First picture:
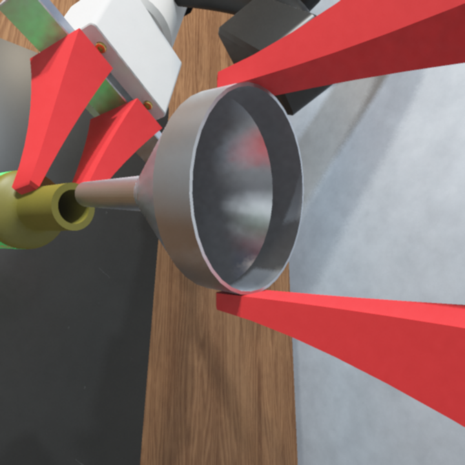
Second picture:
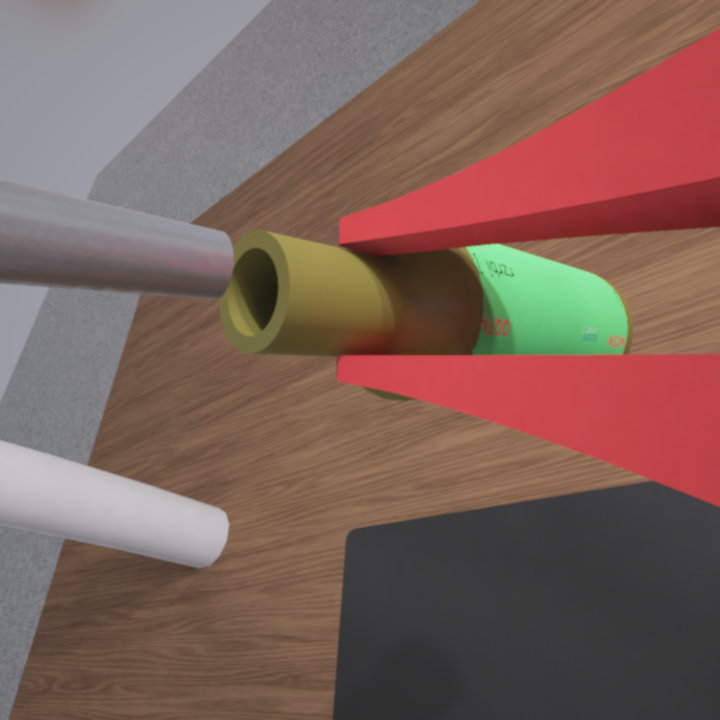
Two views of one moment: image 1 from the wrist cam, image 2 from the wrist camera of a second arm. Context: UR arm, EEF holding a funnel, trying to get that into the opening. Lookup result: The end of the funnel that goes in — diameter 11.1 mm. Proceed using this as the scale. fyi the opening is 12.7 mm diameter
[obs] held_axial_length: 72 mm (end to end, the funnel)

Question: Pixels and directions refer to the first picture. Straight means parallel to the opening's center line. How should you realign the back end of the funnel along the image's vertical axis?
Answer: Tilt it up

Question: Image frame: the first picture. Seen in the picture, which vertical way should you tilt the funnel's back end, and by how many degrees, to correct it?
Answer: Up, 3°

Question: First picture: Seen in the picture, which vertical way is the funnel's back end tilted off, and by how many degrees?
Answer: Down, 3°

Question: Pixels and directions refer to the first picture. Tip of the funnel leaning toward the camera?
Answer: No

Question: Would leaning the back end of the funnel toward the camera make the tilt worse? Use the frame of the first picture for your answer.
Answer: Yes

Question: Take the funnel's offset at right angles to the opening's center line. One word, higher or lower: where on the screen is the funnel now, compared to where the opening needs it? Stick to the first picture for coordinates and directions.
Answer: higher
